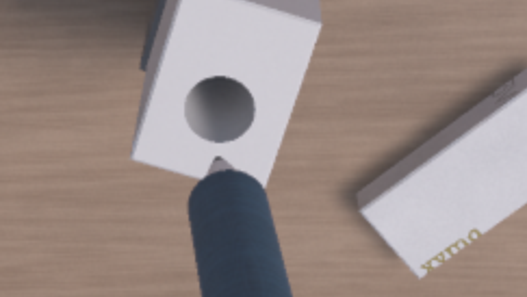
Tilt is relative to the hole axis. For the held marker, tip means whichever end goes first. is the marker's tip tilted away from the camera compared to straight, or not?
no

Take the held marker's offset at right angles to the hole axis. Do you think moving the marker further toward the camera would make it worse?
Yes

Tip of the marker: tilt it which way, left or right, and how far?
7° to the right

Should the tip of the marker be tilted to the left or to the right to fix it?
The tip should be tilted to the right.

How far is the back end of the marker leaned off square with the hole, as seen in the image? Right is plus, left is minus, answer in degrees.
7°
